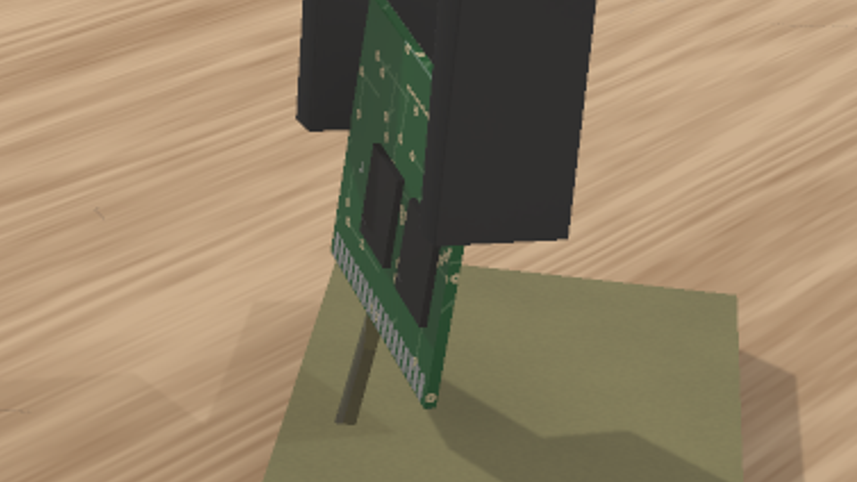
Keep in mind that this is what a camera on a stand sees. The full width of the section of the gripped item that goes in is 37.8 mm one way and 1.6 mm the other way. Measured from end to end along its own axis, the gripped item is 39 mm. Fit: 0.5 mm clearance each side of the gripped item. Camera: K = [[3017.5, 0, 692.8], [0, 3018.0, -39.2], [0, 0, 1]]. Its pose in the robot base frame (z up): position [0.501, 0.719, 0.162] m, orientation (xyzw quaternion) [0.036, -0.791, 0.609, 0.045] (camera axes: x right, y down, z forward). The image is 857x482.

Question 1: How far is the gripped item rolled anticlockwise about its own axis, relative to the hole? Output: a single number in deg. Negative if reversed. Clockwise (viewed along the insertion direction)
26
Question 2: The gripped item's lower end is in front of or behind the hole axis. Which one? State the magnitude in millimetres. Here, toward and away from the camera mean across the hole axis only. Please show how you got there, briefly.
Leading end at (381, 328), hole at (361, 364)
Gap along the axis ≈ 6.1 mm
Pushed straight in, it lands at (376, 372)
Its miss has a component of 7.0 px toward the viewer
Scale that way ≈ 3.04 px/mm
Offset = 7.0 / 3.04 = 2.3 mm
=> in front, 2.3 mm
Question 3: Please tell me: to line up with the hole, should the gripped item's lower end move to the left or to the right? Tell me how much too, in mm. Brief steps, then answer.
Leading end at (381, 328), hole at (361, 364)
Gap along the axis ≈ 6.1 mm
Pushed straight in, it lands at (376, 372)
Its miss has a component of 15.5 px to the right
Scale that way ≈ 7.77 px/mm
Offset = 15.5 / 7.77 = 2.0 mm
=> left, 2.0 mm
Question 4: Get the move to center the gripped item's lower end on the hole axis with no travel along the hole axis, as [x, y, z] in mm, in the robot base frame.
[2.2, -2.2, 0.0]
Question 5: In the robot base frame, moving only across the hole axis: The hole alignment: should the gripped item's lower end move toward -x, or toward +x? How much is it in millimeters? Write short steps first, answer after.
Move to the right ≈ -2.0 mm, along [-1.00, -0.07, 0.00]
Move away from the viewer ≈ 2.3 mm, along [0.07, -1.00, 0.00]
x: -2.0 × -1.0 + 2.3 × 0.07 = 2.2 mm
=> +x, 2.2 mm
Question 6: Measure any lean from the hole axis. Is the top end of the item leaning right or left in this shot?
Right.
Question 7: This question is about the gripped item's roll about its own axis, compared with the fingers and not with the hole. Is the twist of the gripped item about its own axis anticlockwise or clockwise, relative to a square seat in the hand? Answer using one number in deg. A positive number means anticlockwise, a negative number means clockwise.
0
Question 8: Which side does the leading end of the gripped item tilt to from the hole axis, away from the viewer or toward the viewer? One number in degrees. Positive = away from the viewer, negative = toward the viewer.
9
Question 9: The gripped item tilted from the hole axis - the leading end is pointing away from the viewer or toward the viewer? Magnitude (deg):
away, 9 degrees
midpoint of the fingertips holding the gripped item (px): (425, 176)
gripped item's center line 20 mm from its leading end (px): (403, 192)
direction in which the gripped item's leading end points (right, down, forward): [-0.18, 0.90, 0.40]
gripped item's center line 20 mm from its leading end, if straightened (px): (395, 181)
